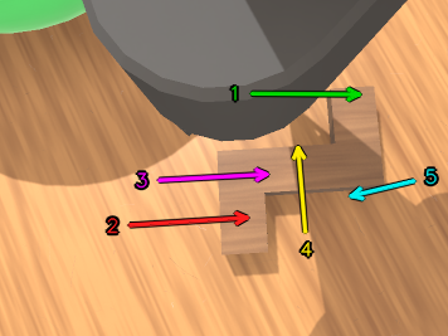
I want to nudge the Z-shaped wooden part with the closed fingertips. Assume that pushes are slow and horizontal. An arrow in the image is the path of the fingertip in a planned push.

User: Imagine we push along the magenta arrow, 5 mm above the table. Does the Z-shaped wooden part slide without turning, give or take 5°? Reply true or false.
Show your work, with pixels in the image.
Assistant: The push goes from (159, 180) to (266, 174).
In the image, it goes mostly right.
The center of mass is at (299, 170).
The push's line passes through the center of mass.
Pushing right, through the center of mass, slides it with almost no turn.
Answer: true
